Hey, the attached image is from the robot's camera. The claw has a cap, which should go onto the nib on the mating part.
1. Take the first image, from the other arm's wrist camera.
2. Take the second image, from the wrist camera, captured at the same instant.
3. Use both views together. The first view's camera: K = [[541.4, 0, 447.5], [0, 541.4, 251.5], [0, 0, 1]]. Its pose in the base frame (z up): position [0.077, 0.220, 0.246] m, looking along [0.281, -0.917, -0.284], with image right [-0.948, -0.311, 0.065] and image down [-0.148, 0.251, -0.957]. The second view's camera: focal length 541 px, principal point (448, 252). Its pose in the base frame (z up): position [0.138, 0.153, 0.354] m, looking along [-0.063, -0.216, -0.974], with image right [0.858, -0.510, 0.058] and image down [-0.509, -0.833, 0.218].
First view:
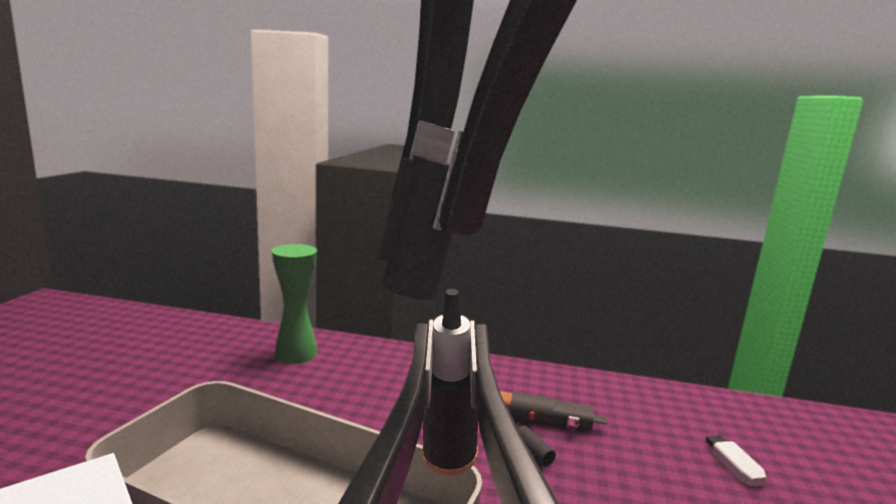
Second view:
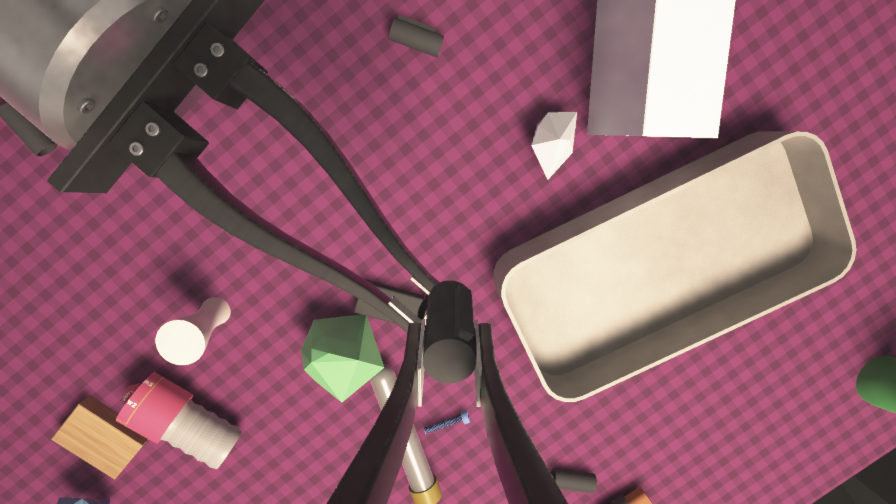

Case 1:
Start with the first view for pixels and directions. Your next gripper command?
Tilt the cap's tail end 15° left and 14° to the near side, pivoting on its leading end. Move the cap 0.0106 m right and 0.0027 m to the far side. Then guide it straight on.
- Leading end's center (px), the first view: (408, 289)
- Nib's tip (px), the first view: (452, 291)
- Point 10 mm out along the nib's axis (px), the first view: (452, 255)
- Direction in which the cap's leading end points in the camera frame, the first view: [-0.26, 0.95, 0.19]
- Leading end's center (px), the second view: (450, 299)
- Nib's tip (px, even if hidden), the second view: (435, 330)
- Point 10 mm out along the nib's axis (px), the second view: (433, 337)
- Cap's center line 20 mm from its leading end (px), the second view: (449, 336)
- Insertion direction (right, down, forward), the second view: [0.04, -0.06, 1.00]
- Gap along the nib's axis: 0.0024 m
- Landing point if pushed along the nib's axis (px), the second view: (450, 298)
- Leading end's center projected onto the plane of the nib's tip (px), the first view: (408, 298)
